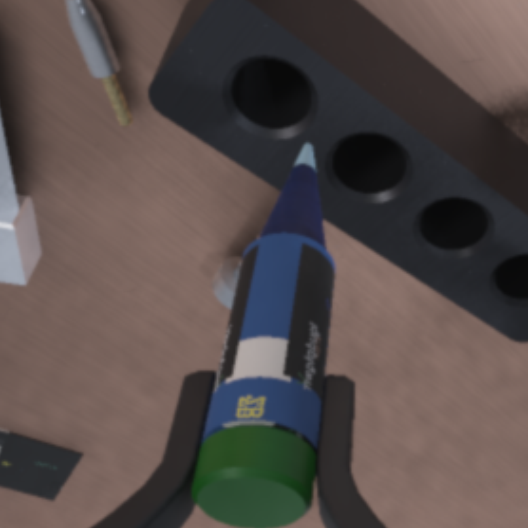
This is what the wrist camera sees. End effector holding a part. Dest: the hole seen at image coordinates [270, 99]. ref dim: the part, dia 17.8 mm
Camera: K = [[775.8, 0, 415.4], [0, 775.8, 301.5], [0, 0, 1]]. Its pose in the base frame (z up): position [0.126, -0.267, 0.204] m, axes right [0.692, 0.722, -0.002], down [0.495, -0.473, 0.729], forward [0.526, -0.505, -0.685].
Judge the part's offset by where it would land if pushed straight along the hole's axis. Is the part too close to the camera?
Yes.
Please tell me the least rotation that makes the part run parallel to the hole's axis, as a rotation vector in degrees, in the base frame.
[0, 0, 0]
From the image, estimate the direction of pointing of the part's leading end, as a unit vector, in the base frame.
[-0.01, 0.00, -1.00]
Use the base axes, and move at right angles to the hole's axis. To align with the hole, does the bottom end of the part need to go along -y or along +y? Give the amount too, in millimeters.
-y, 8.0 mm
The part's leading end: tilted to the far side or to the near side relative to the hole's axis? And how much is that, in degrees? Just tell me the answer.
0°
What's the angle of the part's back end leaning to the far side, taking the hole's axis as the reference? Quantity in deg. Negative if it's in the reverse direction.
0
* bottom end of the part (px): (308, 146)
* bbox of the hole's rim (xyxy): [229, 62, 311, 133]
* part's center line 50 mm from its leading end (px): (282, 311)
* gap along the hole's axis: 19.6 mm
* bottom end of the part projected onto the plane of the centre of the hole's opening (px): (315, 98)
